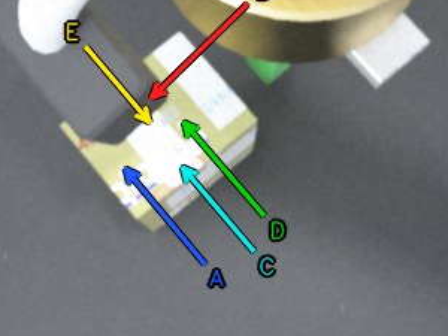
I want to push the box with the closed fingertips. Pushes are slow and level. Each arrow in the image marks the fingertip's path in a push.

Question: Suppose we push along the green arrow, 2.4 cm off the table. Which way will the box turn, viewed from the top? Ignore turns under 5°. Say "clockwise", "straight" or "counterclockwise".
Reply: counterclockwise
